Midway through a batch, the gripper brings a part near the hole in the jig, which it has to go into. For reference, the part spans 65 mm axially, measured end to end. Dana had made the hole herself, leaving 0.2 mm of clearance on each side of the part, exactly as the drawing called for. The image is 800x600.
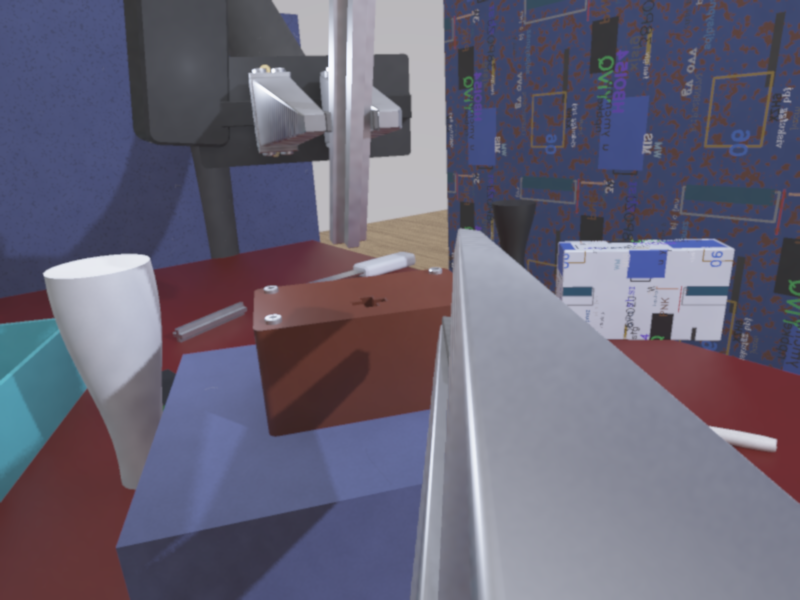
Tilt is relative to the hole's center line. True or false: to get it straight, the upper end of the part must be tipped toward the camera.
False
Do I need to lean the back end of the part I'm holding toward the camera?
No.
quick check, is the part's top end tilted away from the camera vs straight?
no
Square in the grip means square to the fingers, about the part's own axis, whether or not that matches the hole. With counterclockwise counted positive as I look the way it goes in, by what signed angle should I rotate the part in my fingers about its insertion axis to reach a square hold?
-9°
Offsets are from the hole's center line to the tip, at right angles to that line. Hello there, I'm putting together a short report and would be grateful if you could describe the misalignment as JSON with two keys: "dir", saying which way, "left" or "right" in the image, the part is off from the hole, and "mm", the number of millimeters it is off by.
{"dir": "left", "mm": 4.9}
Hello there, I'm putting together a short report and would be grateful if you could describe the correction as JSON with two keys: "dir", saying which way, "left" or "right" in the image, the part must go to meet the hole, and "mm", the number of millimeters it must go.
{"dir": "right", "mm": 4.9}
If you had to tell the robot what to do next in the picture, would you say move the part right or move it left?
I'd say move it right.
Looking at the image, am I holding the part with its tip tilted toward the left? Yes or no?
Yes
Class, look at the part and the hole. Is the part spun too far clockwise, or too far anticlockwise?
anticlockwise
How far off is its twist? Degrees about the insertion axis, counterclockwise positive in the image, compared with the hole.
+10
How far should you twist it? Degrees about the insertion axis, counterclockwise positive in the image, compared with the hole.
-10
